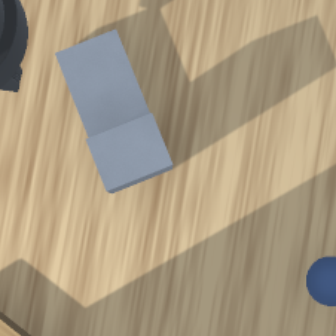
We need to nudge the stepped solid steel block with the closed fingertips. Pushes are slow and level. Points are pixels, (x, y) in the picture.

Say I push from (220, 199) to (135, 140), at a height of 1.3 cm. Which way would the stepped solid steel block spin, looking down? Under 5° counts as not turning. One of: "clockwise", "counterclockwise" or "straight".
straight
